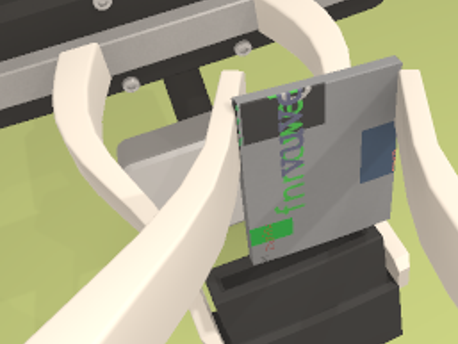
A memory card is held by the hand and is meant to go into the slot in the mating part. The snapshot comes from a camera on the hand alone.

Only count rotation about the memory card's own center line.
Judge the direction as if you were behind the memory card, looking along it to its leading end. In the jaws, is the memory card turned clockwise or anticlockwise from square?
anticlockwise
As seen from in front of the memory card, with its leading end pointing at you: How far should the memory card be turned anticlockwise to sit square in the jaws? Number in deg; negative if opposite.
24.4
